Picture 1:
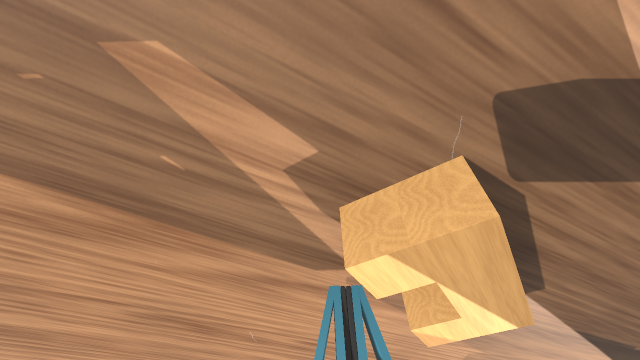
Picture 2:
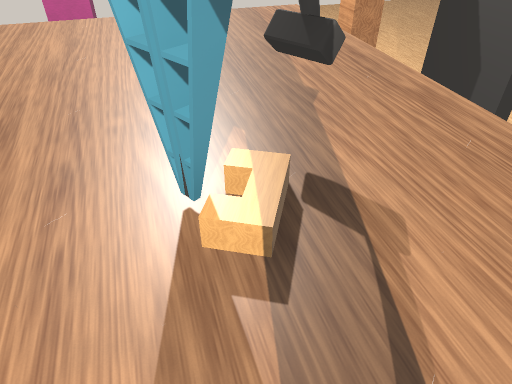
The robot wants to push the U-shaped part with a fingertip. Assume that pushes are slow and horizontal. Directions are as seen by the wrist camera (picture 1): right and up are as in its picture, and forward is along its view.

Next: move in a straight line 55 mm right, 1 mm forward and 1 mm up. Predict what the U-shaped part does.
It slides, and turns counterclockwise by about 50° (seen from above).

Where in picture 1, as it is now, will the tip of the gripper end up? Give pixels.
[481, 286]

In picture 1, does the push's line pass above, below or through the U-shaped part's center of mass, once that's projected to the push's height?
Below it
